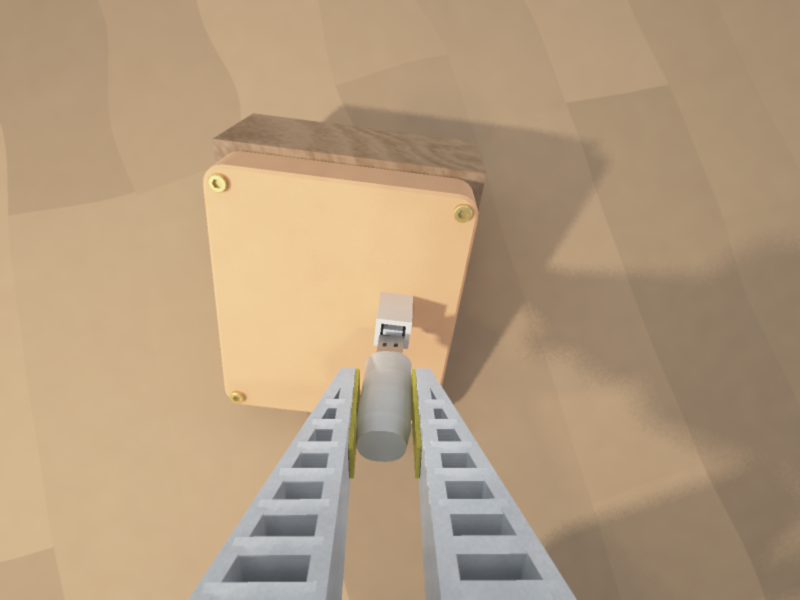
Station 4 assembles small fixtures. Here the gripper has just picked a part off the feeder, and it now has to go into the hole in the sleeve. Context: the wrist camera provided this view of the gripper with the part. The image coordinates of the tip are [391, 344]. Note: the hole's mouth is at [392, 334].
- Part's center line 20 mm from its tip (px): [387, 382]
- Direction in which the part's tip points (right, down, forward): [0.04, -0.49, 0.87]
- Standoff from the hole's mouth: 2.0 mm
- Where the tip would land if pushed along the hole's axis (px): [391, 340]
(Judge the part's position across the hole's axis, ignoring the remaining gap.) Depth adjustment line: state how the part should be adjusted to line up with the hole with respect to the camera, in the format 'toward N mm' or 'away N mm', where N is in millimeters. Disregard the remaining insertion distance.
toward 2.8 mm
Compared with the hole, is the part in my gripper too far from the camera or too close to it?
It's too far from the camera.
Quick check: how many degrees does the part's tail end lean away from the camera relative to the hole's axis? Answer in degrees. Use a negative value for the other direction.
-3
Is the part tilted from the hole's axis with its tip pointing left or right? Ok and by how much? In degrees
0°
